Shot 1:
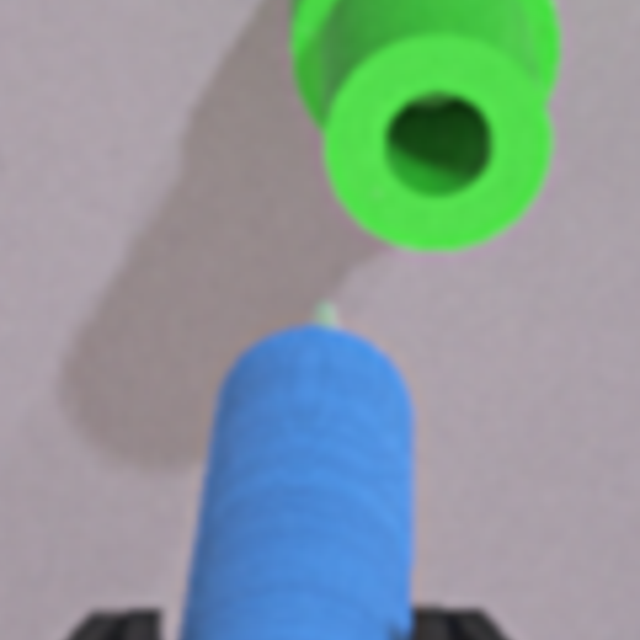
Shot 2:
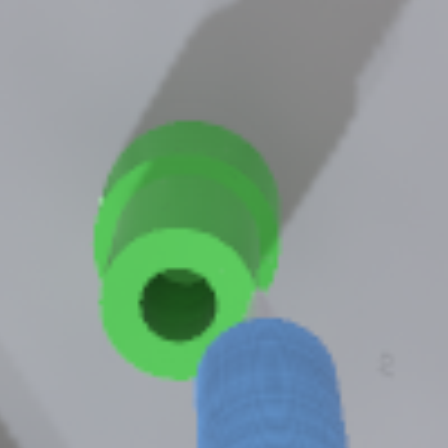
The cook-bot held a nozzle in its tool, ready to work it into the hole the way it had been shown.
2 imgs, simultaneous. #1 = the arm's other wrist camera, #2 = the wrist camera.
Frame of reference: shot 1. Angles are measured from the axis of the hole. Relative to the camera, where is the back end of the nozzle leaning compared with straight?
Toward the camera
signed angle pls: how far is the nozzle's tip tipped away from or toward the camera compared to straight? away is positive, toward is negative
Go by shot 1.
+4°
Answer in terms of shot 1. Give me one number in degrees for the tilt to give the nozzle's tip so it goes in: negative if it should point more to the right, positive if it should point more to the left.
+2°
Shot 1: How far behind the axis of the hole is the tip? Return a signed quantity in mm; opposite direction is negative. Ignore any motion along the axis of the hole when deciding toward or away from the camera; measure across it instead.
+4.8
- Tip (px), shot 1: (323,311)
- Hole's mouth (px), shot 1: (438,144)
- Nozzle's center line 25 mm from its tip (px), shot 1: (311,453)
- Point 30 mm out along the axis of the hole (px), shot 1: (460,317)
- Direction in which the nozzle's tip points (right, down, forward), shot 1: [0.04, -0.41, 0.91]
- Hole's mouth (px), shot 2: (178,305)
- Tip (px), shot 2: (258,296)
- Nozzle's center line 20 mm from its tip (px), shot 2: (266,385)
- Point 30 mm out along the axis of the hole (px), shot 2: (163,414)
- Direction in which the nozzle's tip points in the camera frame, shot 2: [-0.04, -0.47, 0.88]
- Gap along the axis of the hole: 15.2 mm
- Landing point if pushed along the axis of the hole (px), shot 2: (260,247)
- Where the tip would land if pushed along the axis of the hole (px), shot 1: (319,225)
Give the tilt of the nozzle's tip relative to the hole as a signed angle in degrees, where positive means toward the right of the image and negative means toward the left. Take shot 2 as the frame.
-3°
